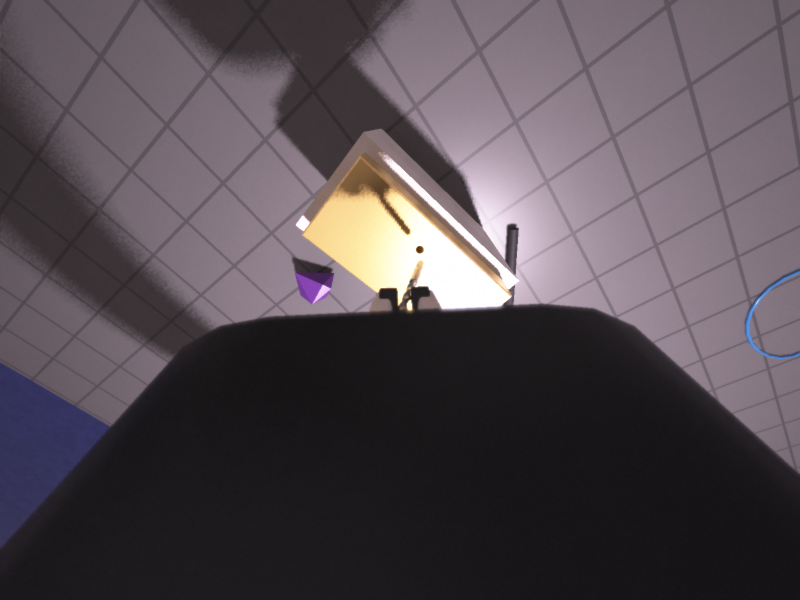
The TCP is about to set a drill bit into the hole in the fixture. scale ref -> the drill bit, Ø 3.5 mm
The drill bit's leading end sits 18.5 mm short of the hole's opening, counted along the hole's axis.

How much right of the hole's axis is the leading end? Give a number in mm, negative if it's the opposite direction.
-0.1

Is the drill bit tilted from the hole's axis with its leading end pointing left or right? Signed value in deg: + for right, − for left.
+8

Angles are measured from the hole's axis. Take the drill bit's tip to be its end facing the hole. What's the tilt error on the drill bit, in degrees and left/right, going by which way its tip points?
8° right

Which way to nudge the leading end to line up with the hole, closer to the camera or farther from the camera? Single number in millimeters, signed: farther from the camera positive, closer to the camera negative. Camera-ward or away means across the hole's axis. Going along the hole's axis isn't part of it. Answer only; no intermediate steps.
+0.2

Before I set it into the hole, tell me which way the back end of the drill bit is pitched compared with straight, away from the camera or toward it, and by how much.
Toward the camera by 6°
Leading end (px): (420, 263)
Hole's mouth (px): (419, 249)
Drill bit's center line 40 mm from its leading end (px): (407, 297)
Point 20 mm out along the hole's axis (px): (420, 265)
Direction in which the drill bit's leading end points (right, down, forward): [0.17, -0.40, 0.90]
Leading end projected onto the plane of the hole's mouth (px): (419, 249)
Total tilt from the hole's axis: 10°
